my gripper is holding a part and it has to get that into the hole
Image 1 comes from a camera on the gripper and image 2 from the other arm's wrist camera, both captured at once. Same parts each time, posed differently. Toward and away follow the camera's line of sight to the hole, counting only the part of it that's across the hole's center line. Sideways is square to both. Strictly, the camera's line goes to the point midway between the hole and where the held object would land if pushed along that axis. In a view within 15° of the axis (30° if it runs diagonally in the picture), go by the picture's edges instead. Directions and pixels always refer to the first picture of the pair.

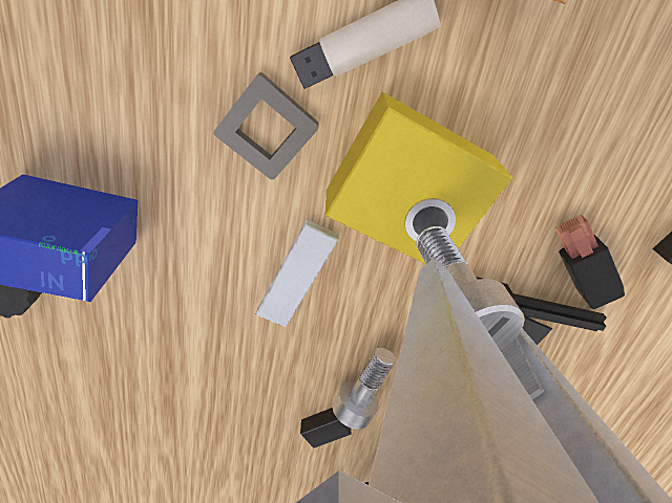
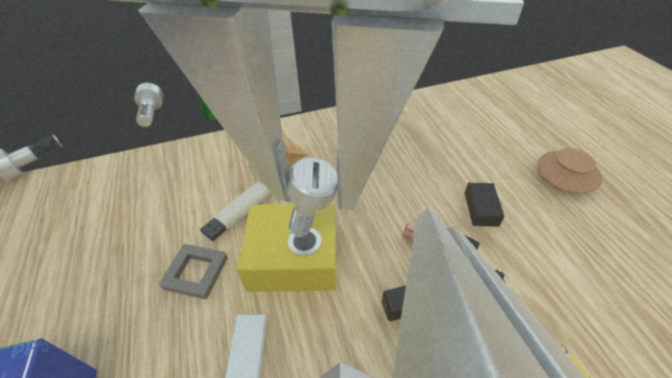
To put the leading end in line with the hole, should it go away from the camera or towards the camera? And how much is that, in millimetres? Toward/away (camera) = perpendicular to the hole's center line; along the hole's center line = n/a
away, 1.0 mm
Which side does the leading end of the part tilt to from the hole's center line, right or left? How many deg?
left, 7°
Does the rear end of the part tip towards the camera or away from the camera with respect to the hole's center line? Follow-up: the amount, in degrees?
away, 14°
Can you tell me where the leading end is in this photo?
(431, 238)

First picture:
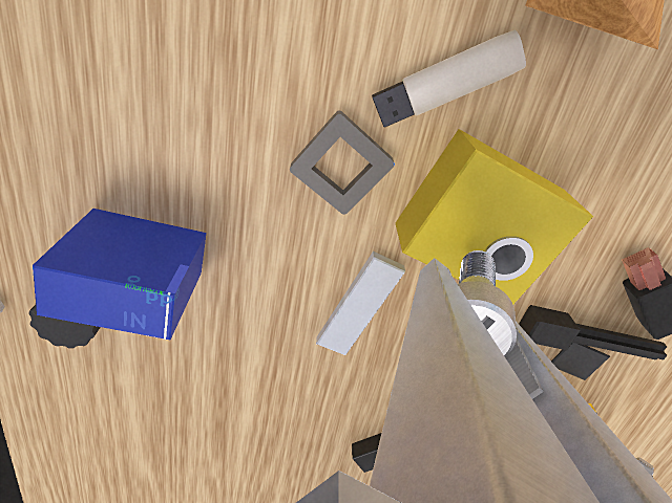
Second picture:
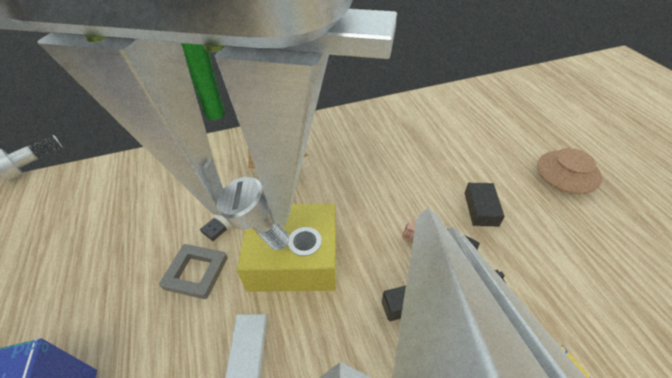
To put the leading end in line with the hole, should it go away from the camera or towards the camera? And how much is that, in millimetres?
away, 9.1 mm
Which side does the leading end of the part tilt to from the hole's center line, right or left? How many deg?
right, 12°
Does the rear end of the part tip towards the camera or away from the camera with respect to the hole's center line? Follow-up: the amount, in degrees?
towards, 12°
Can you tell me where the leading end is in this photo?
(478, 263)

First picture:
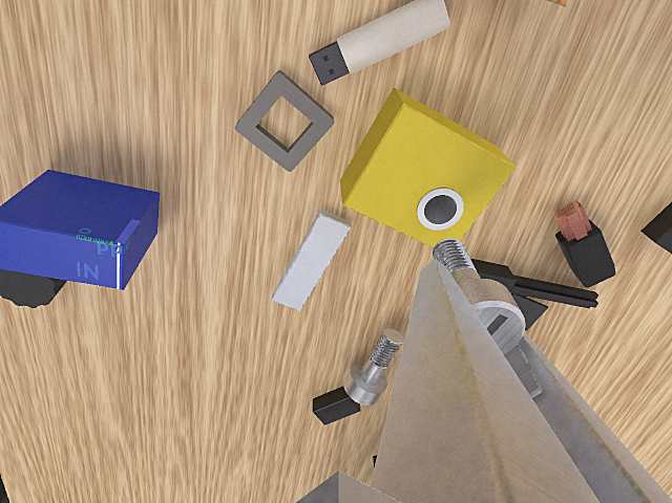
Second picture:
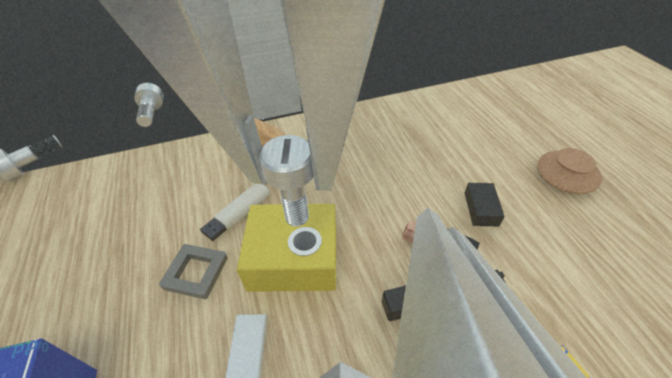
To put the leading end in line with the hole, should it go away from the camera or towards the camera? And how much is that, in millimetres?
towards, 1.3 mm
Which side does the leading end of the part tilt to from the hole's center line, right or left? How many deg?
0°
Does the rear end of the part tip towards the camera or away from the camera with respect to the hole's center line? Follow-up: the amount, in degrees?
0°
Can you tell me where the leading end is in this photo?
(447, 251)
